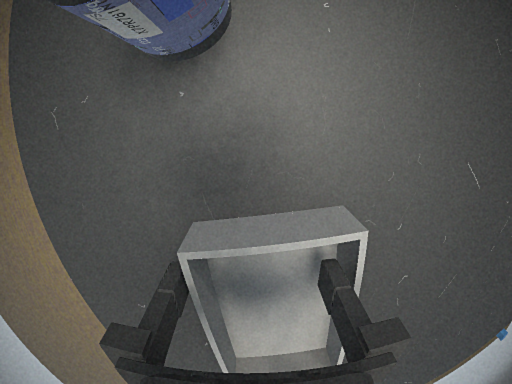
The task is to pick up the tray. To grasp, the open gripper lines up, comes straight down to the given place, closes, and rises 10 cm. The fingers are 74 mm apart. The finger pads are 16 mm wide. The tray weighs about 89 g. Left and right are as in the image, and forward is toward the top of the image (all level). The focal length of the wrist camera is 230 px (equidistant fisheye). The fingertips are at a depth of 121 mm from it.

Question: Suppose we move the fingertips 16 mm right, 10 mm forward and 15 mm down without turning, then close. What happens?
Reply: A finger hits the tray on the way in.

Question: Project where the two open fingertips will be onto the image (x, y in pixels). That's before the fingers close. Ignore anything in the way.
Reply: (217, 247) and (339, 243)

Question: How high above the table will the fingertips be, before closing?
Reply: 7 mm

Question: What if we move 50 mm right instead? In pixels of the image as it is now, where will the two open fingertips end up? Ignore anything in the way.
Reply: (277, 276) and (392, 264)

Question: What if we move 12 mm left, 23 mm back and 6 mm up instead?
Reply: (174, 308) and (297, 309)

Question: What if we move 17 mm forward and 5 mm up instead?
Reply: (181, 255) and (325, 253)
